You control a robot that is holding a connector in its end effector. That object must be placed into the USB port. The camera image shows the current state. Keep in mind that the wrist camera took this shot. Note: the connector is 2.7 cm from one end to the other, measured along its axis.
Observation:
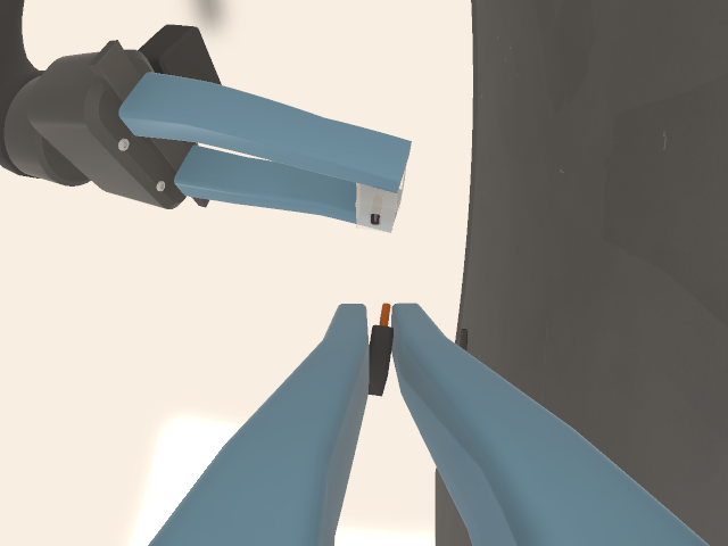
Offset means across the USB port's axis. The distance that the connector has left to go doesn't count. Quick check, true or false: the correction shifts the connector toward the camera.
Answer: False
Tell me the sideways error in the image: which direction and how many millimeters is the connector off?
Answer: Right, 7.6 mm
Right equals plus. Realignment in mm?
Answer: -7.6 mm
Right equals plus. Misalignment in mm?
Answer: 7.6 mm
